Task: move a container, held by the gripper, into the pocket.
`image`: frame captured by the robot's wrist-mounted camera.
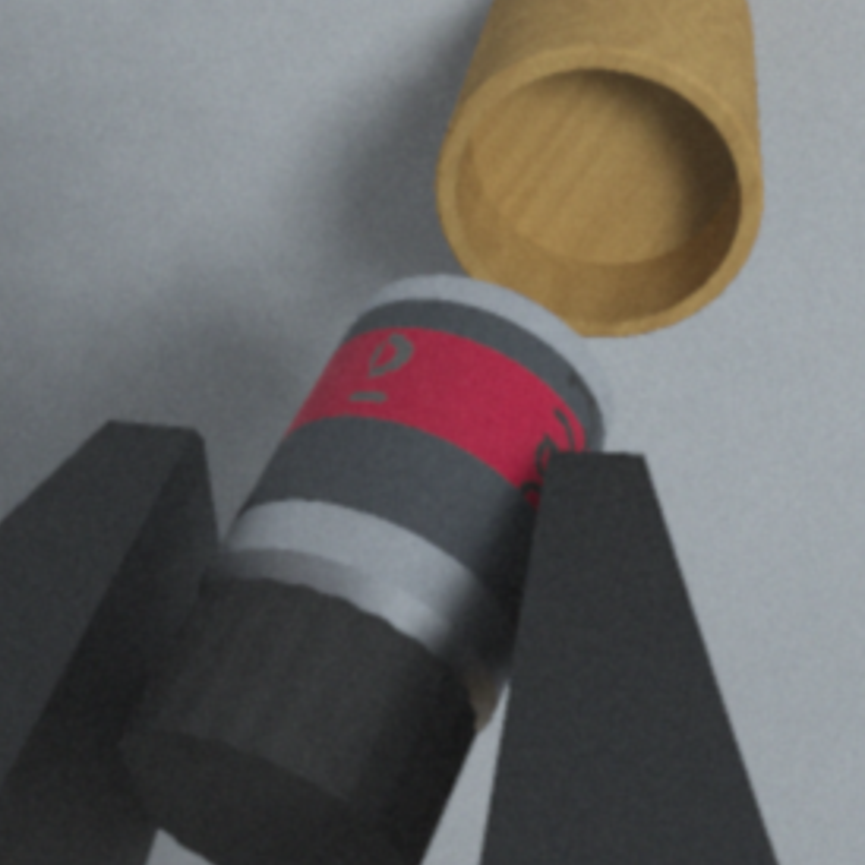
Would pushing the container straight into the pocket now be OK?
No. Tilt the container's rear end 11° right and 15° closer to the camera, pivoting on its leading end. Move the container 5.9 mm right and 9.2 mm closer to the camera. Then guide it straight in.
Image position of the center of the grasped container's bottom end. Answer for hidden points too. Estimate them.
[489, 362]
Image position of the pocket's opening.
[597, 200]
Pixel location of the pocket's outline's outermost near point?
[623, 71]
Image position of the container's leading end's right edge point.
[594, 397]
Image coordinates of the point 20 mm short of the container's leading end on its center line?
[391, 559]
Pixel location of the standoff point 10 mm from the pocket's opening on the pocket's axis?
[589, 261]
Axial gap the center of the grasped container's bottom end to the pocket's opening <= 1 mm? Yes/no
No
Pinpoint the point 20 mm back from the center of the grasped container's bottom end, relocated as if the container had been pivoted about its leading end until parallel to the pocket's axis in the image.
[454, 522]
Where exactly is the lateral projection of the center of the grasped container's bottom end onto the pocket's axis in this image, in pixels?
[587, 274]
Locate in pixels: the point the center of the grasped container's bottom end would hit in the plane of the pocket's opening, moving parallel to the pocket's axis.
[507, 284]
